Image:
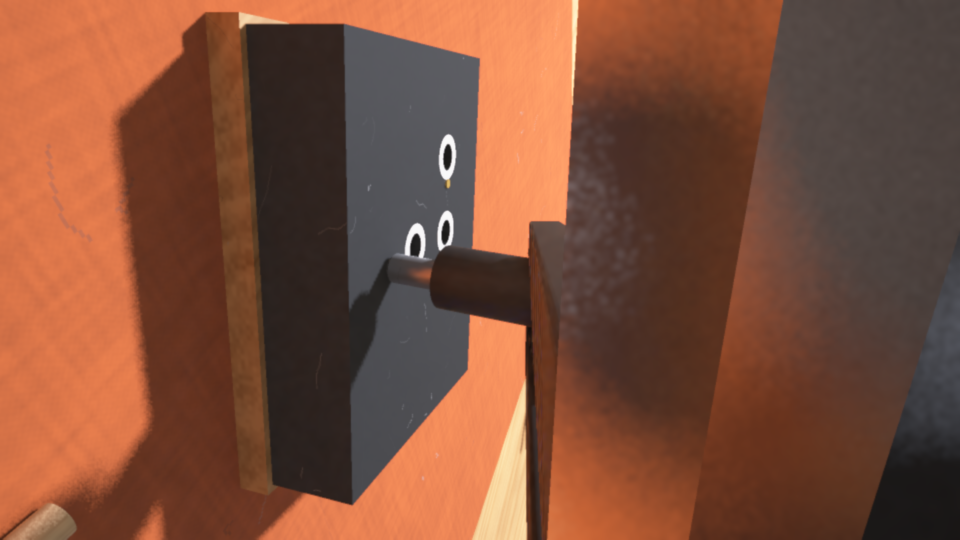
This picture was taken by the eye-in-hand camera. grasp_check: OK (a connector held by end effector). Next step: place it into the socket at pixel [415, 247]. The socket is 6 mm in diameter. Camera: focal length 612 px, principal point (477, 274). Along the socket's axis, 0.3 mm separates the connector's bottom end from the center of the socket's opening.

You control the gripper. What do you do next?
Swing the connector's tail end 2 deg toward the top of the picture and 5 deg further from the camera, pivoting on its tip. Move the connector 4 mm toward the top of the picture and 11 mm further from the camera. Then slide it straight in.
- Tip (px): (391, 267)
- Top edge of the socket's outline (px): (417, 232)
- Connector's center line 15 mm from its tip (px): (464, 280)
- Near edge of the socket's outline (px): (409, 246)
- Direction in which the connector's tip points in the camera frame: [-0.92, -0.16, 0.37]
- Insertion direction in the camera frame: [-0.95, -0.12, 0.29]
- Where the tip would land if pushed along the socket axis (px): (390, 267)
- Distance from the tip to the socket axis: 12 mm
